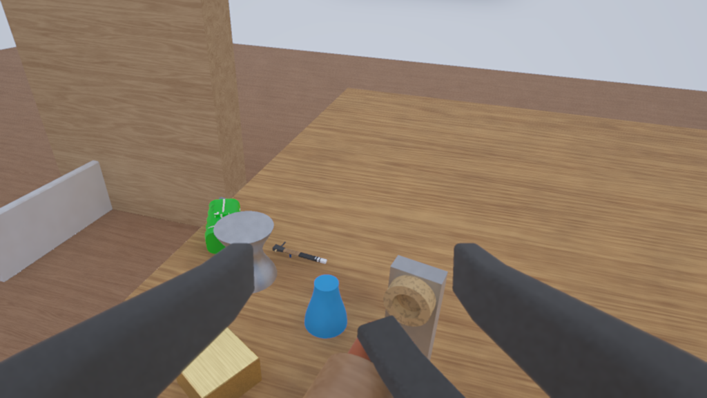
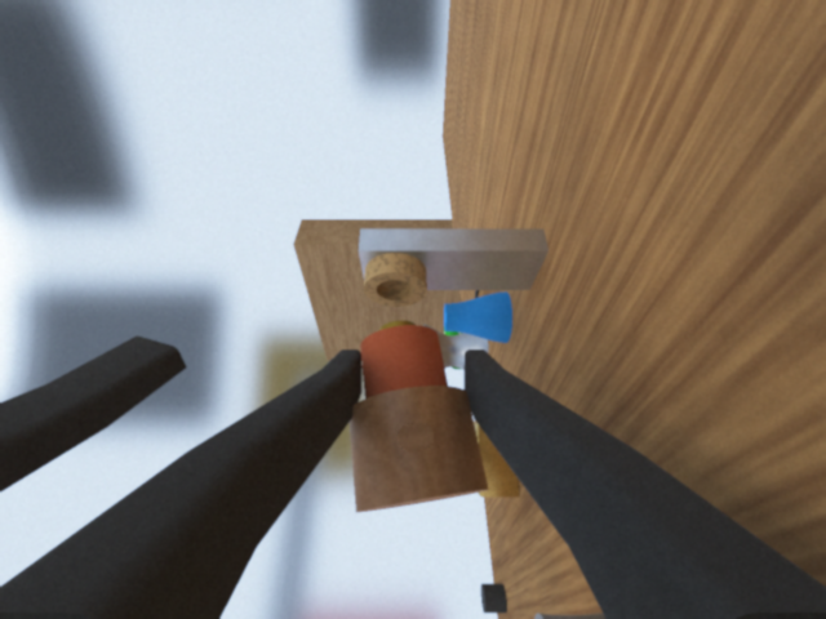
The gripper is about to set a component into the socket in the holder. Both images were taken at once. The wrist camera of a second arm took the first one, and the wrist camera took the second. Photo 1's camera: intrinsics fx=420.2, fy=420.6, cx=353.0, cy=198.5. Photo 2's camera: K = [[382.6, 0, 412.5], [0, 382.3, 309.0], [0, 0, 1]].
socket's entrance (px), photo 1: (406, 306)
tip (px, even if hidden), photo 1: (395, 333)
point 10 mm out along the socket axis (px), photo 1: (400, 317)
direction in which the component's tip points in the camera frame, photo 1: [0.48, -0.55, 0.68]
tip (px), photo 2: (397, 329)
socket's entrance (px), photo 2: (395, 290)
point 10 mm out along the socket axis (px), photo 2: (395, 308)
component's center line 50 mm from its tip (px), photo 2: (414, 445)
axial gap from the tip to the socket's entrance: 21.5 mm
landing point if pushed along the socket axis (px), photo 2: (398, 288)
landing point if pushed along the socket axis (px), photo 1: (408, 309)
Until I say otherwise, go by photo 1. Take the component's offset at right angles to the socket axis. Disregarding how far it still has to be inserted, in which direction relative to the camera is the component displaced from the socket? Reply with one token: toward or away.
away
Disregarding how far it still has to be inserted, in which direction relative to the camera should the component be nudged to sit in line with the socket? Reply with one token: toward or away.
toward
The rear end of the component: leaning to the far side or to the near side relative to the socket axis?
far side
